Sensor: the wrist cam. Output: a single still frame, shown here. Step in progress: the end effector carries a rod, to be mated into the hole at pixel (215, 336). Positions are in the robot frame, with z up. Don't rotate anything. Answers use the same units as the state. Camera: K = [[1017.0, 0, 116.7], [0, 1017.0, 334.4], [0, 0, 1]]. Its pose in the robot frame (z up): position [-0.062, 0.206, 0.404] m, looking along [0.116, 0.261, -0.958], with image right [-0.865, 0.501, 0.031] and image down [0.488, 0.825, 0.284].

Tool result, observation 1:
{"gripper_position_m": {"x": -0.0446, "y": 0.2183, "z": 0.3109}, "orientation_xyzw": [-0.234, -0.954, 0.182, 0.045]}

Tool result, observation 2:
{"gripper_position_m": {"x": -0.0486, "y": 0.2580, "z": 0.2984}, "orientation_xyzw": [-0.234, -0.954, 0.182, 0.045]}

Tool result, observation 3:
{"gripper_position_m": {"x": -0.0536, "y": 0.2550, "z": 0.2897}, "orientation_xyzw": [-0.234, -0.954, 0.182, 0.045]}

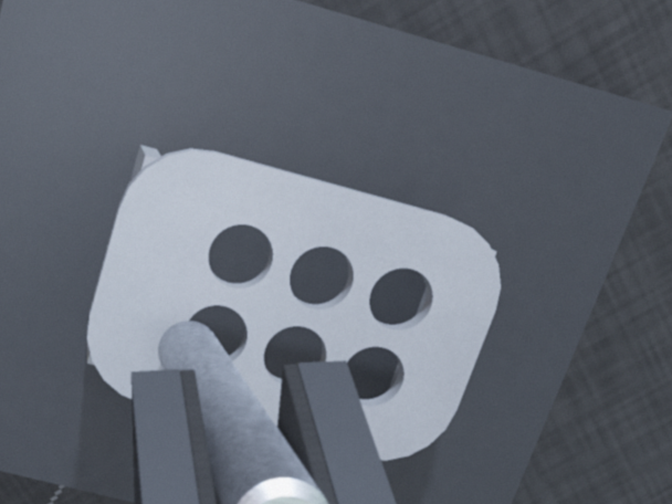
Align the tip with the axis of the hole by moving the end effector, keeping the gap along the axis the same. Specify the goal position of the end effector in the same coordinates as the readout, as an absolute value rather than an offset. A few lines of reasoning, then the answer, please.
Now at {"x": -0.0536, "y": 0.2550, "z": 0.2897}
Move by {"x": -0.0050, "y": 0.0012, "z": 0.0000}
x: -0.0536 - 0.0050 = -0.0586
y: 0.2550 + 0.0012 = 0.2562
z: 0.2897 + 0.0000 = 0.2897
Answer: {"x": -0.0586, "y": 0.2562, "z": 0.2897}

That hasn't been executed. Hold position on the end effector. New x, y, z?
{"x": -0.0536, "y": 0.2550, "z": 0.2897}
